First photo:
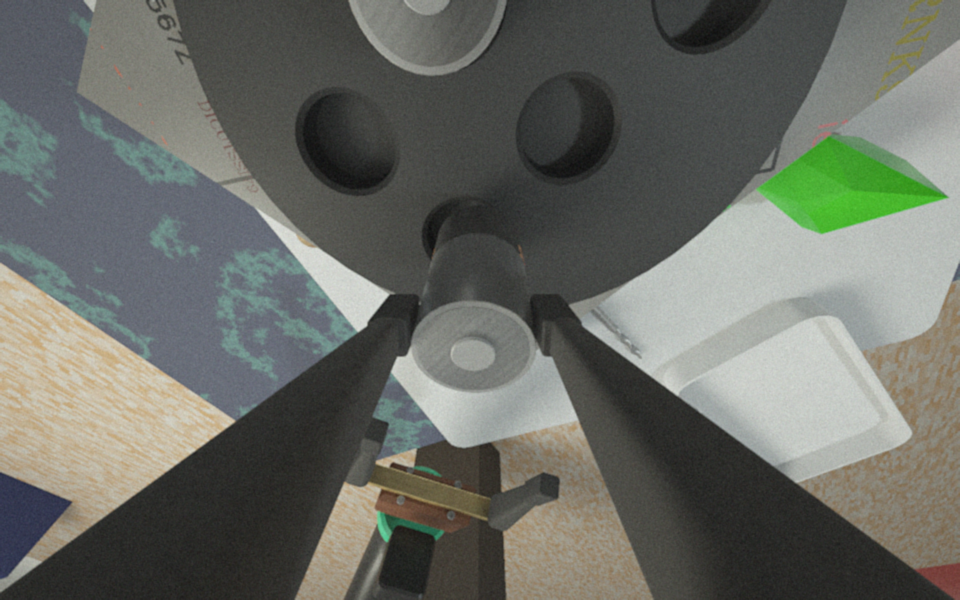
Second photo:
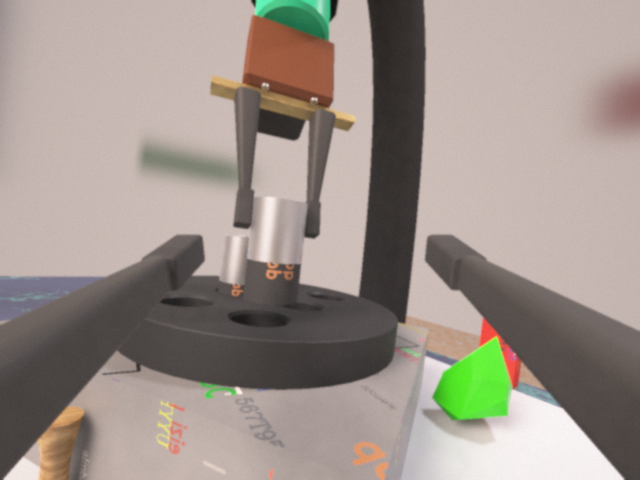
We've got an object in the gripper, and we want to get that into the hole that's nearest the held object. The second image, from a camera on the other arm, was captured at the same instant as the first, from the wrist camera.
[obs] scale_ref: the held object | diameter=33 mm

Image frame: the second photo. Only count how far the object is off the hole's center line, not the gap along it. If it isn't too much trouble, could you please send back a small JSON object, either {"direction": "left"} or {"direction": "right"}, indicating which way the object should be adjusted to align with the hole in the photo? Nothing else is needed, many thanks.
{"direction": "left"}
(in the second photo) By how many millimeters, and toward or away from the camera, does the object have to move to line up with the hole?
4.1 mm toward the camera.
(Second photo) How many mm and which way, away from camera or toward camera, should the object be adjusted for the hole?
4.1 mm toward the camera.
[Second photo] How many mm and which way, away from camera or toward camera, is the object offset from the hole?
4.1 mm away from the camera.
